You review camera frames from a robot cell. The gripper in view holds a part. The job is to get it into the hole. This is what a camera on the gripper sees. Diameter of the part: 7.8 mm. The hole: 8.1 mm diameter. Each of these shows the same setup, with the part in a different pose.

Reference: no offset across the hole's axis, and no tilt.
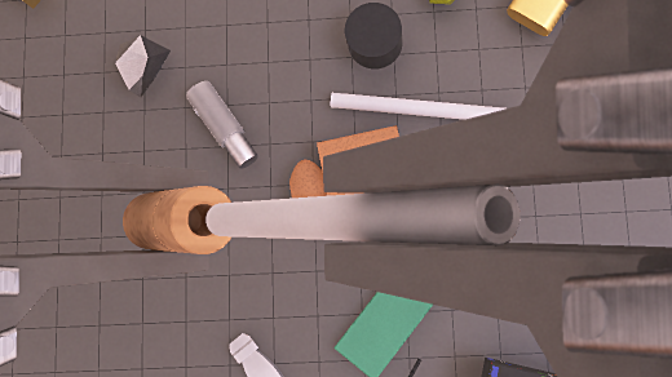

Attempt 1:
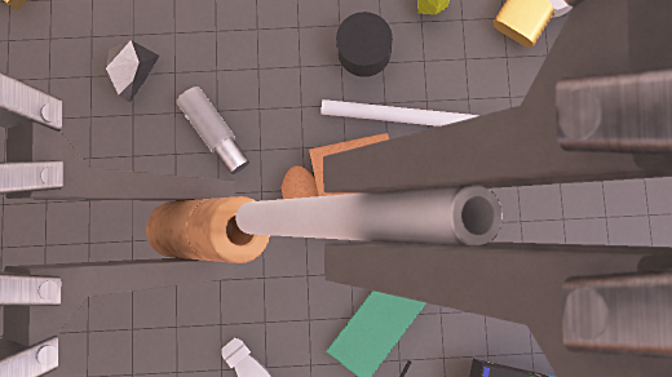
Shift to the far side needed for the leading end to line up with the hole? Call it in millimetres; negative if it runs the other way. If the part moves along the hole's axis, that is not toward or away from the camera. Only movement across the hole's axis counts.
3.2
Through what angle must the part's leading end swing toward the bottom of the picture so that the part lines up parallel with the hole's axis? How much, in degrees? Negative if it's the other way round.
0.4
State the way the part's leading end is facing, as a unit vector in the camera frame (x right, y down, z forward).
[-0.44, 0.05, 0.90]
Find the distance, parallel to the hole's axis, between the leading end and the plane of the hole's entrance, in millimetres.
11.7 mm

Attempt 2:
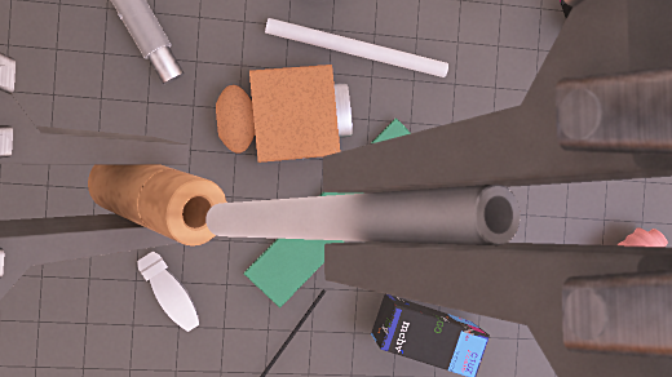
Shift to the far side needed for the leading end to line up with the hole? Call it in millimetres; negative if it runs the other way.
1.5
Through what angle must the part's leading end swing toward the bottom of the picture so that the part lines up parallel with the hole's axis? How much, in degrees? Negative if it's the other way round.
-7.7
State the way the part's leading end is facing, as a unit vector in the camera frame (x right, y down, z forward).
[-0.54, 0.06, 0.84]
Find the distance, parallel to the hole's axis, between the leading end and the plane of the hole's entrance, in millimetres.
12.7 mm

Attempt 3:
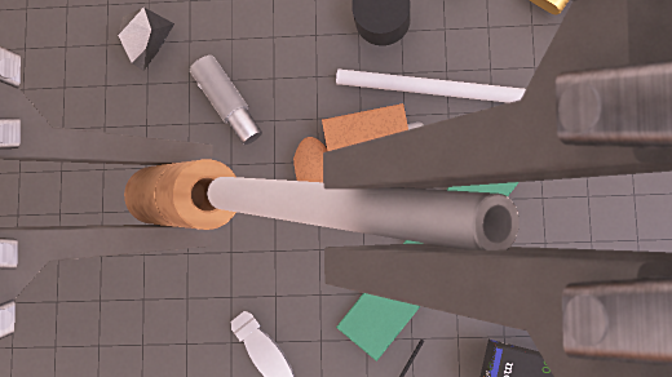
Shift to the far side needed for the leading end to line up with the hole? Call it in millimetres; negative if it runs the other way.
-1.3
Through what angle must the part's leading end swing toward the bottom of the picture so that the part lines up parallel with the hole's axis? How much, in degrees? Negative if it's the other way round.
2.7
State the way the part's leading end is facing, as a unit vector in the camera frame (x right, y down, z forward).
[-0.53, -0.02, 0.85]
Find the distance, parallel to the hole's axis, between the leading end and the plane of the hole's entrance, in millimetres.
6.6 mm

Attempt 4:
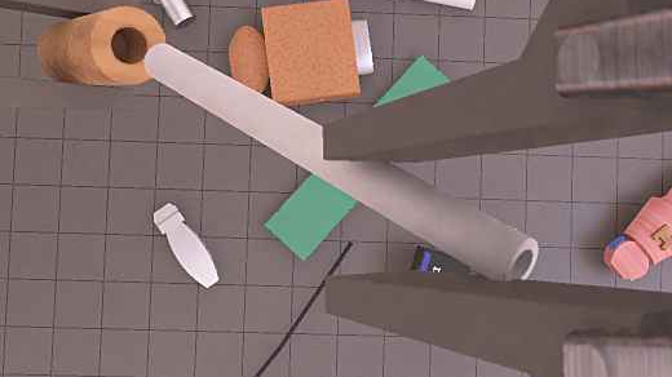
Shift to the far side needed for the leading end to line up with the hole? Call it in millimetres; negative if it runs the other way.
-3.1
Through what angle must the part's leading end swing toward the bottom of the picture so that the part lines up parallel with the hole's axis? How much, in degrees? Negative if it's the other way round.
19.2
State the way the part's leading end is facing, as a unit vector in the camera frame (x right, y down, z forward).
[-0.69, -0.39, 0.61]
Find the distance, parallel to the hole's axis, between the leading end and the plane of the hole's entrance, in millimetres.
7.9 mm

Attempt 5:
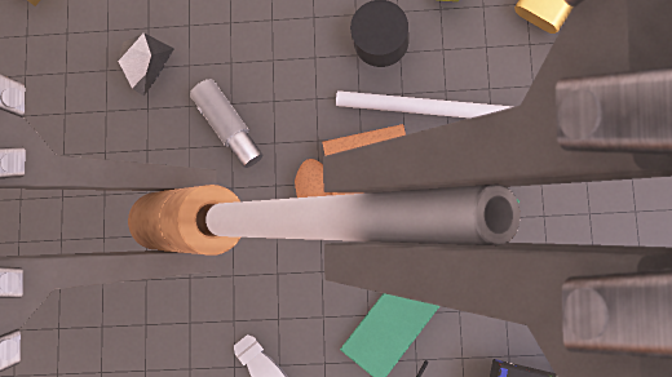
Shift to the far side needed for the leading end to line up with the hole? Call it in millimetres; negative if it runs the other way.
0.1
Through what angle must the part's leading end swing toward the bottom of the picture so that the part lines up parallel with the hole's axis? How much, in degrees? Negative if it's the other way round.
0.0
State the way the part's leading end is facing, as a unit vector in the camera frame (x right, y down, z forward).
[-0.54, 0.06, 0.84]
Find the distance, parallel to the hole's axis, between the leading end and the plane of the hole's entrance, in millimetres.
6.2 mm

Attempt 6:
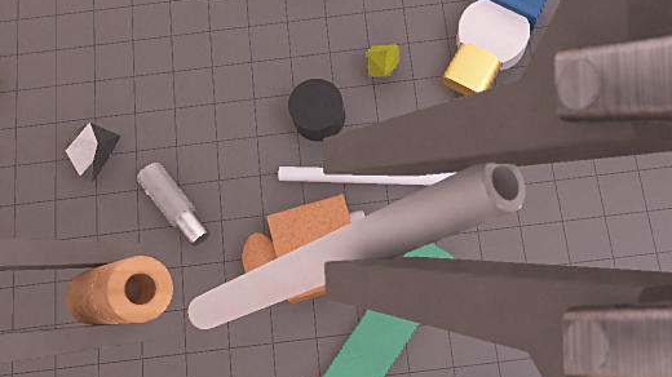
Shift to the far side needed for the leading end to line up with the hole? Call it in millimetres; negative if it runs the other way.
-4.4
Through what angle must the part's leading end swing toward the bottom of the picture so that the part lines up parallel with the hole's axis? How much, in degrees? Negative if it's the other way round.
-8.1
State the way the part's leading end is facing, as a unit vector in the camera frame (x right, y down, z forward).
[-0.58, 0.31, 0.75]
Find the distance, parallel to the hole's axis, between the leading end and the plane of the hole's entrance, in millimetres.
30.2 mm

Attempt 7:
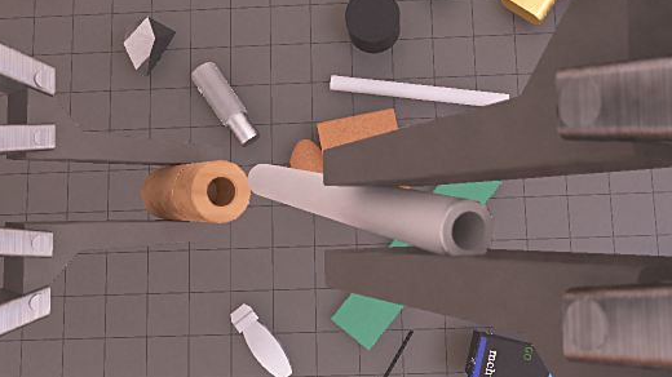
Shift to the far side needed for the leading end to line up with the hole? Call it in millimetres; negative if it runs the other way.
-0.1
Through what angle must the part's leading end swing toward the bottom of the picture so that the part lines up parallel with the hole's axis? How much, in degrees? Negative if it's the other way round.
4.8
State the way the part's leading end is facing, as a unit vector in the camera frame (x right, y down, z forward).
[-0.40, -0.06, 0.91]
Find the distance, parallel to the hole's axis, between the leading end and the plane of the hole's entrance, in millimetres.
26.1 mm
